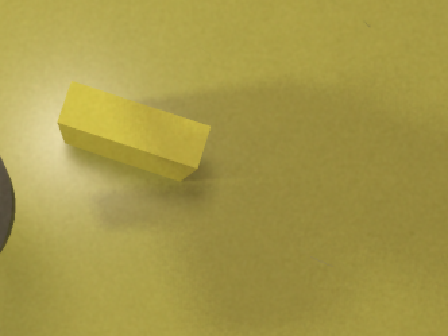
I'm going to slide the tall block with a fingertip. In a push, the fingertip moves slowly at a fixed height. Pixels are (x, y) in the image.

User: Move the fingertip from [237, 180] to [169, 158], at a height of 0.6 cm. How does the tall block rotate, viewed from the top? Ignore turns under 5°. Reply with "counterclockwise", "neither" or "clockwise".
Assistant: neither
